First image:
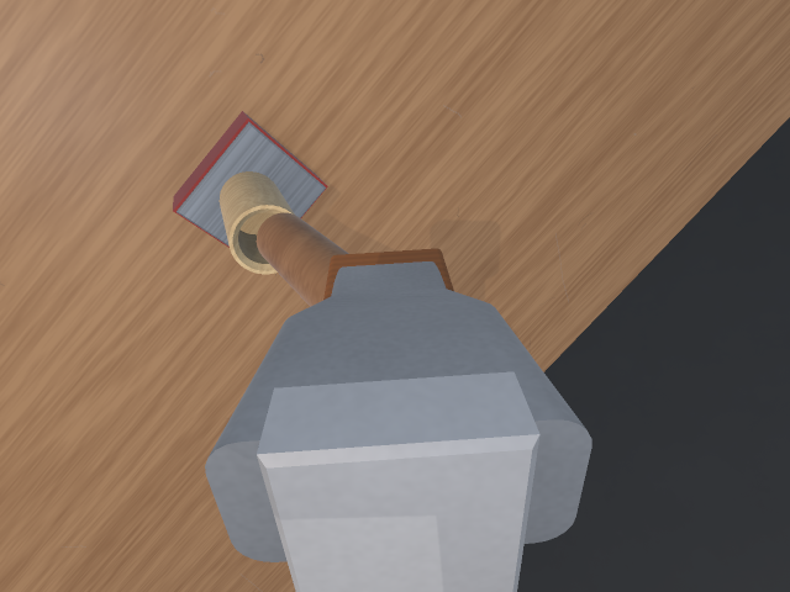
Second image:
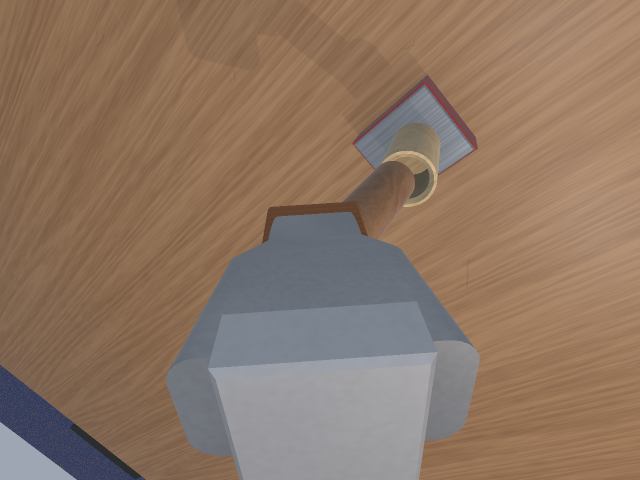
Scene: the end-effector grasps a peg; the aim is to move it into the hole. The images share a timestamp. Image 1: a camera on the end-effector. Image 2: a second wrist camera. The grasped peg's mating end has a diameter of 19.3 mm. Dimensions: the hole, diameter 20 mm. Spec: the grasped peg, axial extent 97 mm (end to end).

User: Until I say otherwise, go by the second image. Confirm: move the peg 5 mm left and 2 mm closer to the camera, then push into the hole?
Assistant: No. That move goes the wrong way. Tilt the peg's back end 10 degrees right and 3 degrees closer to the camera, pivoting on its tip. Move the peg 5 mm right and 2 mm closer to the camera. Then push it straight in.
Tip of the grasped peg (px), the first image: [283, 238]
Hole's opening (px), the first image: [267, 240]
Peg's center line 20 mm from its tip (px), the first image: [304, 257]
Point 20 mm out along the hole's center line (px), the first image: [276, 262]
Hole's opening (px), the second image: [406, 179]
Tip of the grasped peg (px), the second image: [393, 181]
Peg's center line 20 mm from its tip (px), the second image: [378, 199]
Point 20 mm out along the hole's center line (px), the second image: [401, 197]
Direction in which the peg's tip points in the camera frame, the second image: [0.45, -0.47, 0.76]
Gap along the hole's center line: 2 mm
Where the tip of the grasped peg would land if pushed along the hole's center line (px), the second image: [394, 180]
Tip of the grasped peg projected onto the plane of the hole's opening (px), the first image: [282, 236]
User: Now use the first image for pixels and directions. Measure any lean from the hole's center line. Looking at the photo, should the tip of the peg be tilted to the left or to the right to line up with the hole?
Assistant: To the right.
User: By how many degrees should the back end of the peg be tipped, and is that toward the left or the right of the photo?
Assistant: 10°, toward the left.
